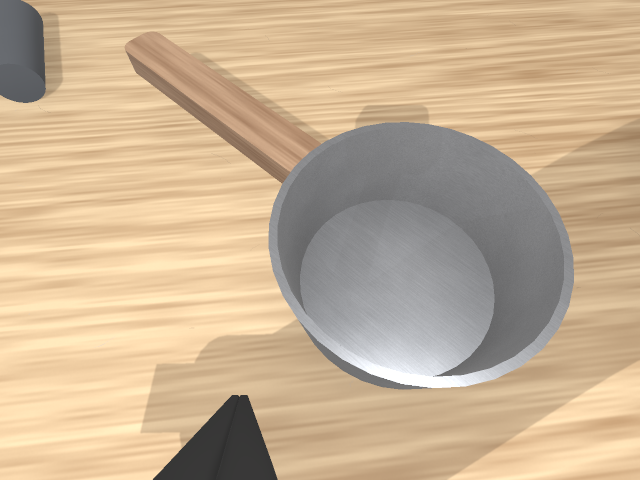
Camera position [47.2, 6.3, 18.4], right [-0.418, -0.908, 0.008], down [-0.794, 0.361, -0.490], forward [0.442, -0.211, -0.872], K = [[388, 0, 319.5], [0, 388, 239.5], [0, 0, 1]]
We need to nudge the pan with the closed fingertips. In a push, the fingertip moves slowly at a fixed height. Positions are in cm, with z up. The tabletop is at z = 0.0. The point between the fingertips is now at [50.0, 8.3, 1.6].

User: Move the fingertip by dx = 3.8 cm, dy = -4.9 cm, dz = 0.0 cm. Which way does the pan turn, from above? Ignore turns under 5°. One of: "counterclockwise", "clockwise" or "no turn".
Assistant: clockwise
